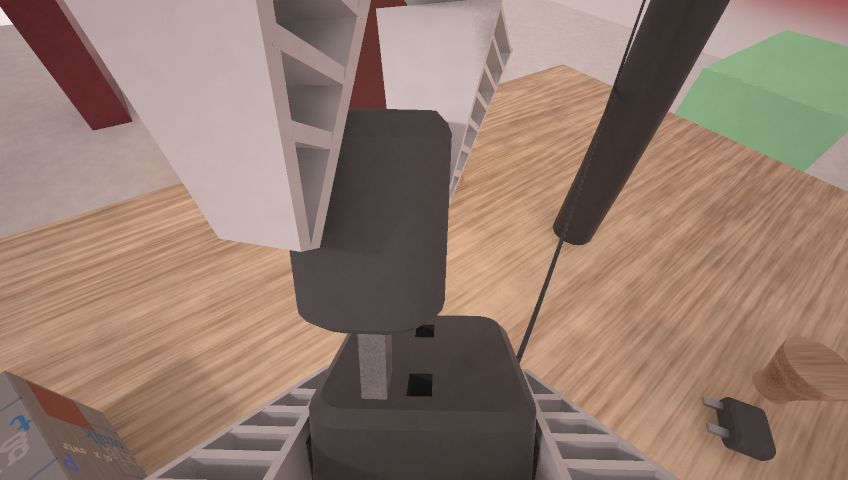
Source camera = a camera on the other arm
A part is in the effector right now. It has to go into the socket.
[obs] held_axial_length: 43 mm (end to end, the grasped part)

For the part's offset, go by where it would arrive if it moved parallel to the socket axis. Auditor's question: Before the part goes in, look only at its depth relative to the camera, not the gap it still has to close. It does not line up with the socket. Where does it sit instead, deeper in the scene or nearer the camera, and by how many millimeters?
Nearer the camera, 7.5 mm
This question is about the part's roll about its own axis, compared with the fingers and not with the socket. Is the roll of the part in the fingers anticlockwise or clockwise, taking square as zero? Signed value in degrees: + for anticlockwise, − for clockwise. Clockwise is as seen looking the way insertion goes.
+17.4
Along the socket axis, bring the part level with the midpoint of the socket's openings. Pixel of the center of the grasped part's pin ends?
(388, 375)
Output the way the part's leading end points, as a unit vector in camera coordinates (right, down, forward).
[-0.02, 0.94, 0.35]
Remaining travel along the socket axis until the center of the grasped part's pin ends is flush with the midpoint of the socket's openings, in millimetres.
7.0 mm
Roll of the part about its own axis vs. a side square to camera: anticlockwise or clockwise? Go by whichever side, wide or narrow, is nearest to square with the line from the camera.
Clockwise
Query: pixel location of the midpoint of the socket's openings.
(422, 353)
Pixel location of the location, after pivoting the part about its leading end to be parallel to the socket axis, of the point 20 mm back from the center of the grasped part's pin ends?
(385, 244)
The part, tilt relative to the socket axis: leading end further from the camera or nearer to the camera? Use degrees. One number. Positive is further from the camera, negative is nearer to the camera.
+9.7
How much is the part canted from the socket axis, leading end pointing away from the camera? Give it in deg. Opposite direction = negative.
+9.7
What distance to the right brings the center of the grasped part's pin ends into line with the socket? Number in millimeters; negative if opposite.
+7.4
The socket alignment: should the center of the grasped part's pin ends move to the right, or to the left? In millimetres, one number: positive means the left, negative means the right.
-7.4
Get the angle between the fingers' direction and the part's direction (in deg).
13.1°
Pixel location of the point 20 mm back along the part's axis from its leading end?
(384, 250)
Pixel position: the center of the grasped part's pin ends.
(387, 343)
